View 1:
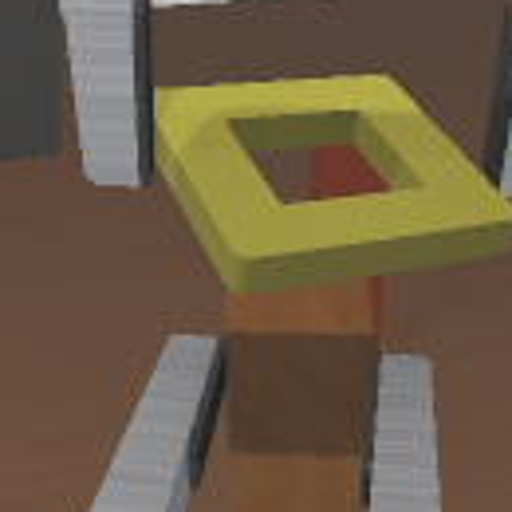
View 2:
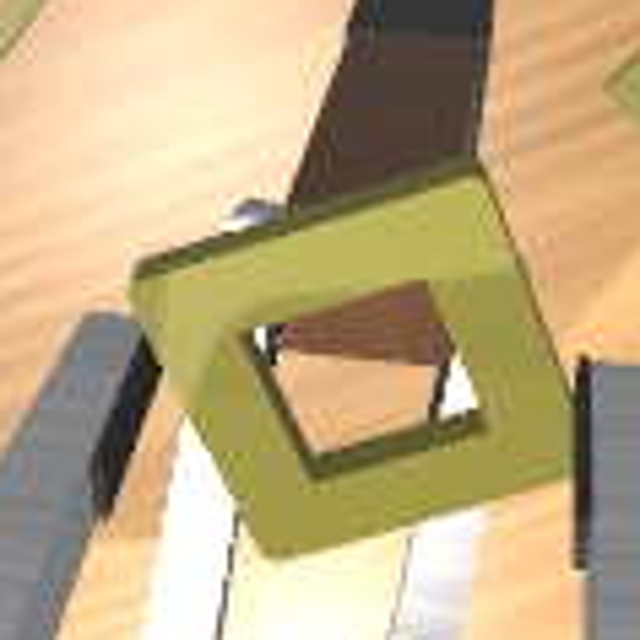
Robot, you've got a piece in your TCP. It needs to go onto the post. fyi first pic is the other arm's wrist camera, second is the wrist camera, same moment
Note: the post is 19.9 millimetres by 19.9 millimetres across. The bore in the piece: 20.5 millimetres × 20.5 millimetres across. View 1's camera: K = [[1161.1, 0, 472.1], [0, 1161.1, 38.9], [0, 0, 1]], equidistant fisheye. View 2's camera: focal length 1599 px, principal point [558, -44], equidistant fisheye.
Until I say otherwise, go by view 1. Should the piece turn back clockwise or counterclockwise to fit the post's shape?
clockwise
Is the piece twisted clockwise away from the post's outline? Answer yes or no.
No
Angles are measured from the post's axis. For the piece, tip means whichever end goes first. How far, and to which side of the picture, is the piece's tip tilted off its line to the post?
6° to the left
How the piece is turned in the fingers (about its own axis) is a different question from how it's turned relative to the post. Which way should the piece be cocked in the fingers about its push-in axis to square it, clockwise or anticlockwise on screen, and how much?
clockwise, 23°
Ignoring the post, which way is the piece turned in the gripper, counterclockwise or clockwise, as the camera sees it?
It's turned counterclockwise in the gripper.
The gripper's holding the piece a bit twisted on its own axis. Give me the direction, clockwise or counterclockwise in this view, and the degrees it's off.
Counterclockwise, 23°
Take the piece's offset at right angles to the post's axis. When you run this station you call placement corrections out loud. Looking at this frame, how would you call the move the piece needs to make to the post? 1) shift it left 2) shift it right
1
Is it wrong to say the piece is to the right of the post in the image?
No
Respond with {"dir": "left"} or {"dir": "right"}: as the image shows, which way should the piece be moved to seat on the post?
{"dir": "left"}
